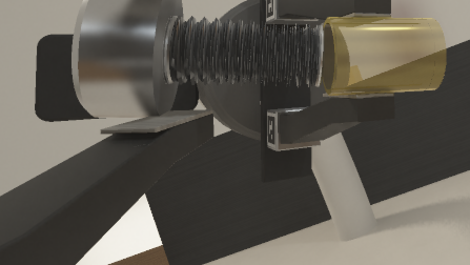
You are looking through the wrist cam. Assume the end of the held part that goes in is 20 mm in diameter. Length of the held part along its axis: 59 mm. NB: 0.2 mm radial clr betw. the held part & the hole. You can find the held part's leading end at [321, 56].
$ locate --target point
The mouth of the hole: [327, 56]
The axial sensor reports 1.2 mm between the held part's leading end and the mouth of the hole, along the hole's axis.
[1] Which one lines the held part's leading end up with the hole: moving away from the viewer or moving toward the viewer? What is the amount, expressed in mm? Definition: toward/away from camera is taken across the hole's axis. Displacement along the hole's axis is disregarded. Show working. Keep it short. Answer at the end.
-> Tip at [321, 56], hole at [327, 56]
Gap along the axis ≈ 1.2 mm
Pushed straight in, it lands at [325, 55]
Its miss has a component of 2.3 px away from the viewer
Scale that way ≈ 0.63 px/mm
Offset = 2.3 / 0.63 = 3.7 mm
Final answer: Toward, 3.7 mm
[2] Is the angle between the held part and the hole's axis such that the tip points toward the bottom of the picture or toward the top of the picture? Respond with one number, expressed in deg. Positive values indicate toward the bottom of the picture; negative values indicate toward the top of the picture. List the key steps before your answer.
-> Tip at [321, 56]
50 mm back along its center line: [137, 48]
If it were straight, that would be at [133, 60]
The difference has a component of 12.2 px toward the top of the picture
At about 3.67 px/mm, that's 12.2 / 3.67 = 3.3 mm
Its tail end leans asin(3.3 / 50) = 4° that way, so its tip points toward the bottom of the picture
Final answer: 4
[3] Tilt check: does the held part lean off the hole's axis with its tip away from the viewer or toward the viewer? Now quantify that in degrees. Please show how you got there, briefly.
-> Tip at [321, 56]
50 mm back along its center line: [137, 48]
If it were straight, that would be at [133, 60]
The difference has a component of 3.0 px away from the viewer
At about 0.66 px/mm, that's 3.0 / 0.66 = 4.5 mm
Its tail end leans asin(4.5 / 50) = 5° that way, so its tip points toward the viewer
Final answer: Toward, 5 deg
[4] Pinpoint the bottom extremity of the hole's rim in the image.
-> [328, 90]
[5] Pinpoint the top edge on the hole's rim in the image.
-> [327, 22]
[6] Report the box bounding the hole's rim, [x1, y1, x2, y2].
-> [321, 22, 334, 89]
